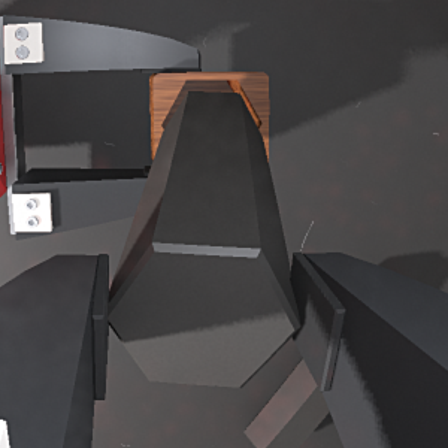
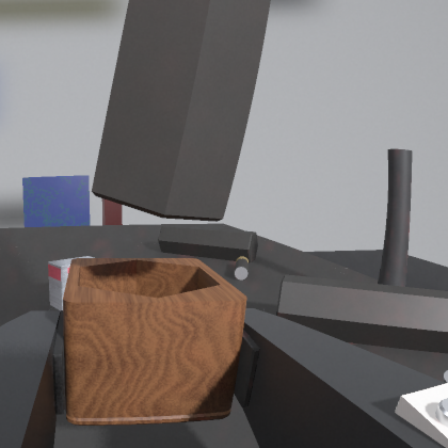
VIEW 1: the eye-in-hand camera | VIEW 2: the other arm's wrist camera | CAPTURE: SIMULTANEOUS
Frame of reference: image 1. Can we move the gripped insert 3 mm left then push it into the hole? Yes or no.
No. That move goes the wrong way. Tilt the gripped insert's back end 9.3° right and 10.8° up in the image, pivoting on its tip. Shift the gripped insert 3 mm right. Then slide it straight in.
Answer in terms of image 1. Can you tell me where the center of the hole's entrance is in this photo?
(212, 124)
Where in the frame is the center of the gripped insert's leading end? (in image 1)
(212, 133)
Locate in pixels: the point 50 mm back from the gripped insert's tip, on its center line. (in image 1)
(210, 182)
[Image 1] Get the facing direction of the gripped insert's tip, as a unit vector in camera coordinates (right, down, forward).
[0.16, -0.38, 0.91]
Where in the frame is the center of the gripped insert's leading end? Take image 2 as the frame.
(153, 200)
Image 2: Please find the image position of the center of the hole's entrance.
(145, 275)
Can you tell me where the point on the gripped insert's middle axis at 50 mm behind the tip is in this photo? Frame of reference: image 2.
(191, 22)
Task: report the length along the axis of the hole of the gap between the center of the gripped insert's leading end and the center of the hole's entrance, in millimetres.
22 mm
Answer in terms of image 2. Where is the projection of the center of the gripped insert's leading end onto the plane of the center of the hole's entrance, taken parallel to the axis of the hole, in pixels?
(151, 278)
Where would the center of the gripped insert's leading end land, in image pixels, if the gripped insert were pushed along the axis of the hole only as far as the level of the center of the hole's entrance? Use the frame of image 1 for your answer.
(204, 127)
